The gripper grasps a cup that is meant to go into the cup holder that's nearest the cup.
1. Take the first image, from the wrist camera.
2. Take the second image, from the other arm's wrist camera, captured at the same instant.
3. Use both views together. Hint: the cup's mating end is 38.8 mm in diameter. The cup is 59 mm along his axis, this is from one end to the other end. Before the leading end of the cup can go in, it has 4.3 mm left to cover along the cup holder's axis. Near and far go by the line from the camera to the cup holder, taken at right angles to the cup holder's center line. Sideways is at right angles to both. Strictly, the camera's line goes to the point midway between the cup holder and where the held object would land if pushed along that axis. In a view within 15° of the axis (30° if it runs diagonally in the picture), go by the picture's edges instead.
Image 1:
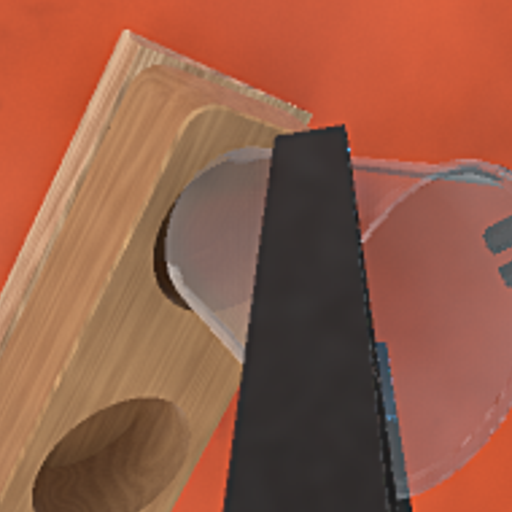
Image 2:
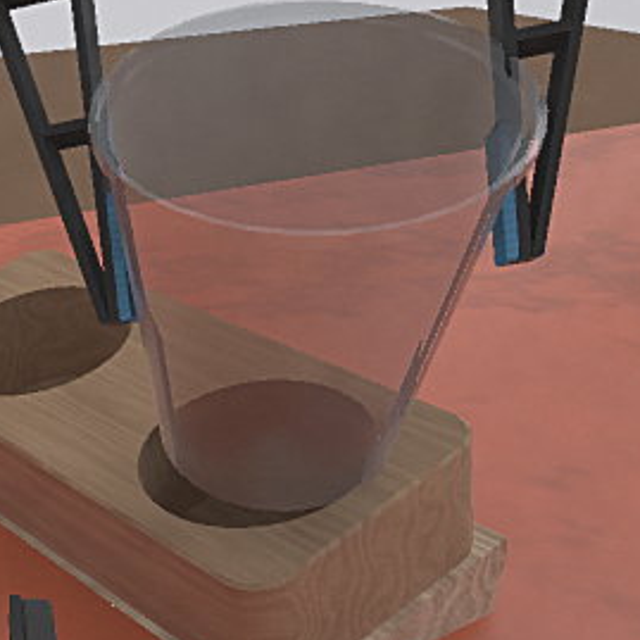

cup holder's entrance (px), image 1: (235, 236)
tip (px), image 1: (241, 232)
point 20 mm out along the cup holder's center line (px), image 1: (283, 282)
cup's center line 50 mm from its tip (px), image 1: (405, 314)
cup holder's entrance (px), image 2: (254, 449)
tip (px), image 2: (275, 427)
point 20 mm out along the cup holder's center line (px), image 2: (240, 352)
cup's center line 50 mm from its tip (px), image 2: (303, 165)
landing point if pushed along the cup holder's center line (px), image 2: (277, 447)
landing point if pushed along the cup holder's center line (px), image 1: (232, 223)
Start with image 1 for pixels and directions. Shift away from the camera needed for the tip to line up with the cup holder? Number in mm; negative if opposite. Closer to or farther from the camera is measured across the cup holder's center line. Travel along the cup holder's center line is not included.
+4
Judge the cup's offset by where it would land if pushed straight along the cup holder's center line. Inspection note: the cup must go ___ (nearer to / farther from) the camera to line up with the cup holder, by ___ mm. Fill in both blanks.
Farther from, 4 mm
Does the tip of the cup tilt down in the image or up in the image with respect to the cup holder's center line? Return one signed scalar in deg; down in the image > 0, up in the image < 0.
+10
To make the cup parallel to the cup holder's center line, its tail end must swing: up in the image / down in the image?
down
